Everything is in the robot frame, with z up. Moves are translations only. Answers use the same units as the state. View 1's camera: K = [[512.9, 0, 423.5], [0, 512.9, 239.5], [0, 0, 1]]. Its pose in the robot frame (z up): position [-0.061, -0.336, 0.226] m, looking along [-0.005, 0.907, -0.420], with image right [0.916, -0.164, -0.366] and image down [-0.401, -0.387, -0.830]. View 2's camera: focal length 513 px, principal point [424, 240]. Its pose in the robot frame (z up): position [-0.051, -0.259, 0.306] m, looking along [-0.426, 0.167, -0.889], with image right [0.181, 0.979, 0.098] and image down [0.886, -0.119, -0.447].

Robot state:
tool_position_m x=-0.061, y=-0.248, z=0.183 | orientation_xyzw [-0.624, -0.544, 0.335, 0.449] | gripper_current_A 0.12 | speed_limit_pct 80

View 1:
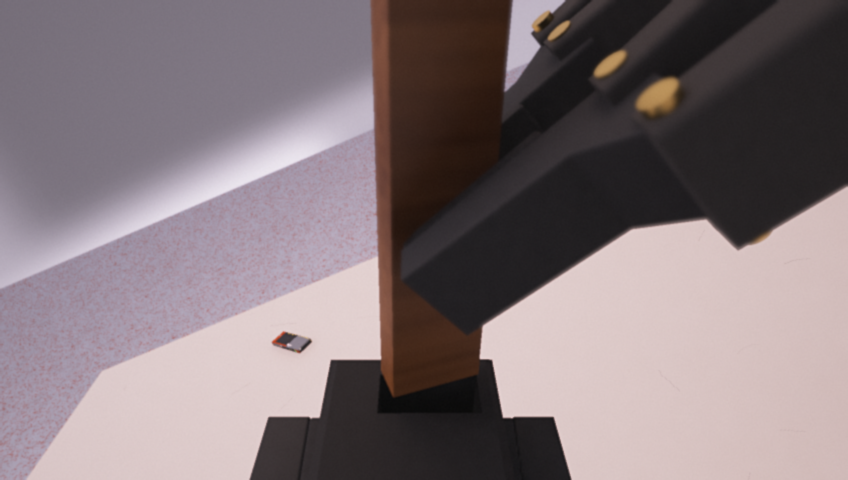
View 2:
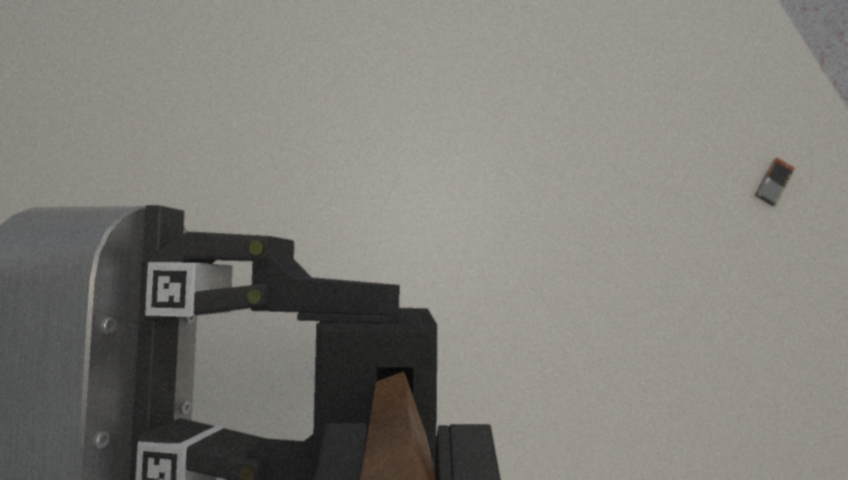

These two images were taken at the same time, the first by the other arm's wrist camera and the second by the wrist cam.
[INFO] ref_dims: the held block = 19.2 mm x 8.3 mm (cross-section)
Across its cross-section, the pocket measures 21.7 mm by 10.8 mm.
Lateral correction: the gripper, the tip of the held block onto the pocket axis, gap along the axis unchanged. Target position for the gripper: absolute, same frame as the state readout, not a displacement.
x=-0.061, y=-0.250, z=0.183
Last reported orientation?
[-0.624, -0.544, 0.335, 0.449]
